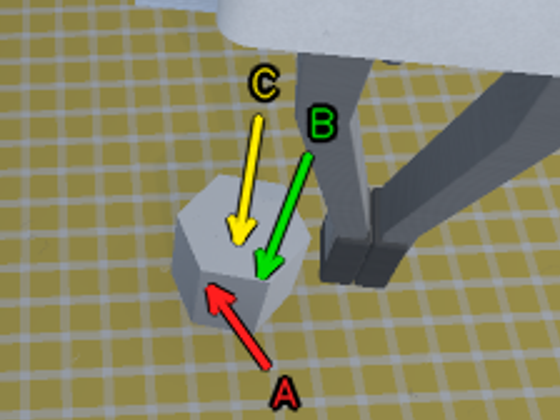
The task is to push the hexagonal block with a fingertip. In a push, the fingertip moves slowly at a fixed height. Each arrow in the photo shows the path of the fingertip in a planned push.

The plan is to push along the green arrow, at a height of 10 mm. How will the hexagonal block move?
It slides, and turns clockwise by about 20° (seen from above).
